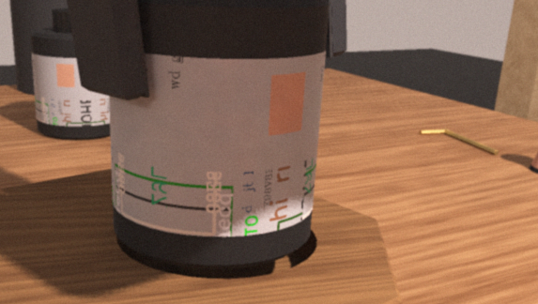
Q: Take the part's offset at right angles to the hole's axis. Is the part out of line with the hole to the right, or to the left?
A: left
